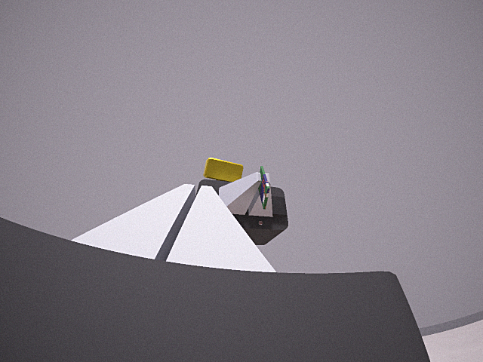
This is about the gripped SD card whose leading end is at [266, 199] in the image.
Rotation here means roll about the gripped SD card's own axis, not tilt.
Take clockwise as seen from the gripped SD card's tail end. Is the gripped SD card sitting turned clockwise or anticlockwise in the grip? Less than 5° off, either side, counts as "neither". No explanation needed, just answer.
Clockwise
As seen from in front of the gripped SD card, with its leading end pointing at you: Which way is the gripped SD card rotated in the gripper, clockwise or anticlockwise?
Anticlockwise
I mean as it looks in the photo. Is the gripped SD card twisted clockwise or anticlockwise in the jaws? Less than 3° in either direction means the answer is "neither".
Anticlockwise
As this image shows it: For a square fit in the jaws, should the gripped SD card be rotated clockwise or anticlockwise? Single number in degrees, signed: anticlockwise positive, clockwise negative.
-10
